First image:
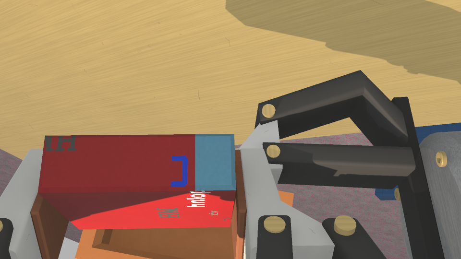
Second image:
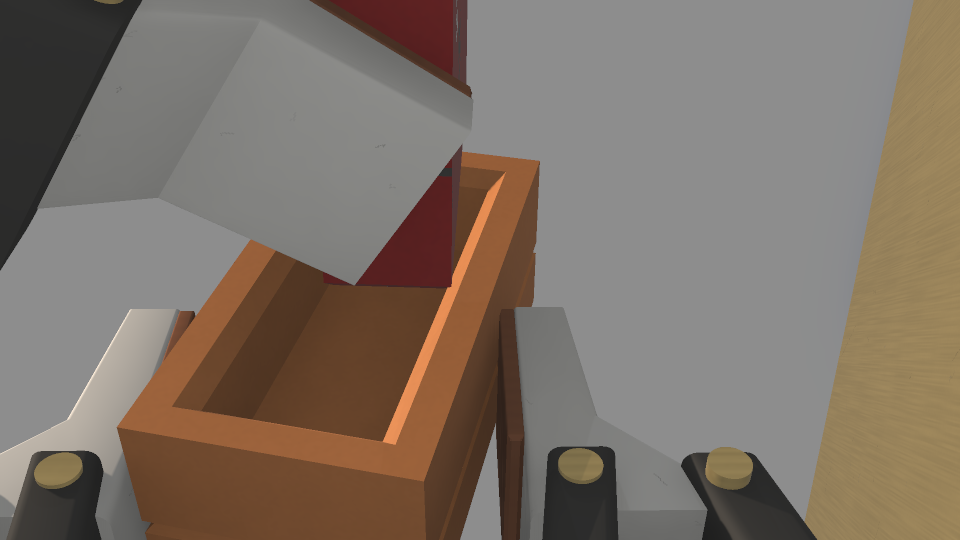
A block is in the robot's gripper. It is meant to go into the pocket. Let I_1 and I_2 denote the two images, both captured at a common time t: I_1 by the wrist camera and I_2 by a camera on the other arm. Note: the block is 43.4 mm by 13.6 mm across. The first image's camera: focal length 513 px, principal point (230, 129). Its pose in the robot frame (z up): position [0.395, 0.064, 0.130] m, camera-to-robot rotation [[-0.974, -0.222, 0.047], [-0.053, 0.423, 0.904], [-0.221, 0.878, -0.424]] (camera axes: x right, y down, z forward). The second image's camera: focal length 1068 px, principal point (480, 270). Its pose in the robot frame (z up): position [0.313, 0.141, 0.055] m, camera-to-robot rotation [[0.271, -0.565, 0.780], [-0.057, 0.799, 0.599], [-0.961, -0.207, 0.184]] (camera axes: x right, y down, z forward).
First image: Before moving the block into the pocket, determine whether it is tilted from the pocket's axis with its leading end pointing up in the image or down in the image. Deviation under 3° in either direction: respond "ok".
ok
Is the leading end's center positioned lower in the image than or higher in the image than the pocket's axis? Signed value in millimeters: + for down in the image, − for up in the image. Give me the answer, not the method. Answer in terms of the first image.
-4
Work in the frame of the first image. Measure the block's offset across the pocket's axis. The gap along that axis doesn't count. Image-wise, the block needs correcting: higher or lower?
Lower
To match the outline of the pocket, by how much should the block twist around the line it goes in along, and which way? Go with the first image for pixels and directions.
Clockwise, 11.4°.
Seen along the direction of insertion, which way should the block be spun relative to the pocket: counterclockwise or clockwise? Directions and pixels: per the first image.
It should be spun clockwise.
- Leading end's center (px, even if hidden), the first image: (156, 206)
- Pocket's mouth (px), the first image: (187, 224)
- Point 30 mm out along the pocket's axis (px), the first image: (183, 200)
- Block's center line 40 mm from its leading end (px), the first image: (138, 161)
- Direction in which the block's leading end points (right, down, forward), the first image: [-0.03, 0.39, 0.92]
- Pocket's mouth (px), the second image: (363, 271)
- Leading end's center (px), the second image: (404, 186)
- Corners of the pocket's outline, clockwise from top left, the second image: (351, 160), (488, 177), (381, 427), (198, 396)
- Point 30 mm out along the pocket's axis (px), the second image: (347, 36)
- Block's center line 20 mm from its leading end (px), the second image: (400, 33)
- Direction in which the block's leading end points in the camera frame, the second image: [-0.02, 0.81, 0.58]
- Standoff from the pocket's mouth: 6 mm
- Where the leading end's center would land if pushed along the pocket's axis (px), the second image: (406, 229)
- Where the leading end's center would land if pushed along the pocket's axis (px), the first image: (158, 211)
